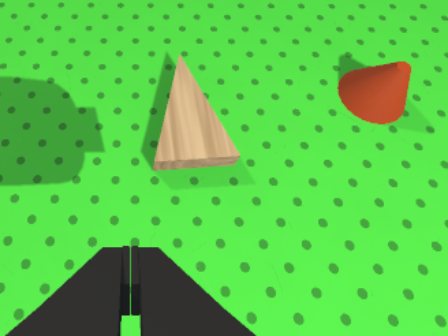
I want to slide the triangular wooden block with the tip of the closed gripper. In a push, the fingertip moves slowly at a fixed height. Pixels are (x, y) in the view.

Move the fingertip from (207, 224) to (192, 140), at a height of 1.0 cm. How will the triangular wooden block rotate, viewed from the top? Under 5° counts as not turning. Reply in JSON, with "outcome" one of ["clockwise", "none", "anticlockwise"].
{"outcome": "none"}
